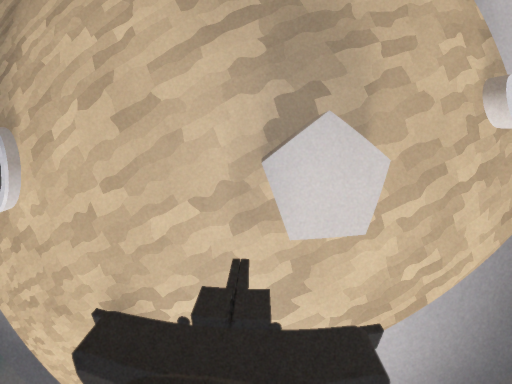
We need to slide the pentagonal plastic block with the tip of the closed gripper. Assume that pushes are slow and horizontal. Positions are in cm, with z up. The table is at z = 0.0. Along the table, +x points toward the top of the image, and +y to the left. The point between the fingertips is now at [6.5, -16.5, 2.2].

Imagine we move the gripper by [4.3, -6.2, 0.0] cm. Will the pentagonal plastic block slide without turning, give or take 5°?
No

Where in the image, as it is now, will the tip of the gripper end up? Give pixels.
[346, 204]

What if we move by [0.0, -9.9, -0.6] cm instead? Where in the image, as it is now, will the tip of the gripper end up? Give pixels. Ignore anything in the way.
[384, 260]

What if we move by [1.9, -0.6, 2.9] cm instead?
[248, 267]

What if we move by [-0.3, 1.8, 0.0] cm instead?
[212, 274]

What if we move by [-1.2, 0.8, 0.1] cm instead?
[229, 288]
